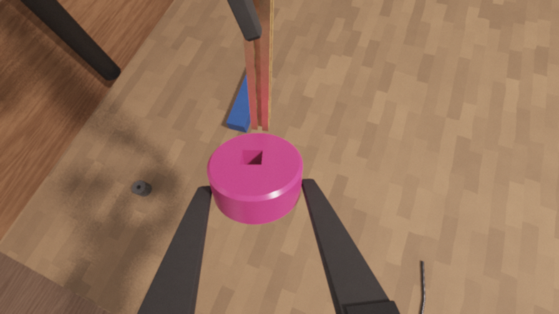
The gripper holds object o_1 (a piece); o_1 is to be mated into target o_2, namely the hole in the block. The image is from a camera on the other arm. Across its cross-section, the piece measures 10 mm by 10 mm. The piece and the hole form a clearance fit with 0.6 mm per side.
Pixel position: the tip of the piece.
x=261, y=123

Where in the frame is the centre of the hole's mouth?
x=251, y=157

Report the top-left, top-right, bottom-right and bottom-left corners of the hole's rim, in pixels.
x=242, y=149, x=262, y=150, x=261, y=164, x=239, y=164

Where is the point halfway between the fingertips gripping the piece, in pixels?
x=259, y=27

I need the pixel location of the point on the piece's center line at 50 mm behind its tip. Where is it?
x=259, y=57

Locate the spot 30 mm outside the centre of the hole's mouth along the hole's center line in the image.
x=246, y=108

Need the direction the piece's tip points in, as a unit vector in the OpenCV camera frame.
[-0.05, 0.44, 0.90]

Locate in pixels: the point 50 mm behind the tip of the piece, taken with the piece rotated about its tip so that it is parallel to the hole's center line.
x=255, y=36

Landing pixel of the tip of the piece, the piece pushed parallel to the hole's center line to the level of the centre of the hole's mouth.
x=261, y=126

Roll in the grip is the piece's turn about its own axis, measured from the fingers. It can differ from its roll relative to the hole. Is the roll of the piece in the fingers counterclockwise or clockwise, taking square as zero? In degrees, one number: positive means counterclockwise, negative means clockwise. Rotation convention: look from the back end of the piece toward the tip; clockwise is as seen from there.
-2

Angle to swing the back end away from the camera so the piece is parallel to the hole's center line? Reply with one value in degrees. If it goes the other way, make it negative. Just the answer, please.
20

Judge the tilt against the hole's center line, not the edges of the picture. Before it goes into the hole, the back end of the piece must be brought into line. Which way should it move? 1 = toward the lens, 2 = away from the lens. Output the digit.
2

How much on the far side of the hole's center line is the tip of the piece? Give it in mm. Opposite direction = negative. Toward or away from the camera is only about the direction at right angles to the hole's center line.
26.6

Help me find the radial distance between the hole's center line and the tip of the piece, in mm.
27.5 mm
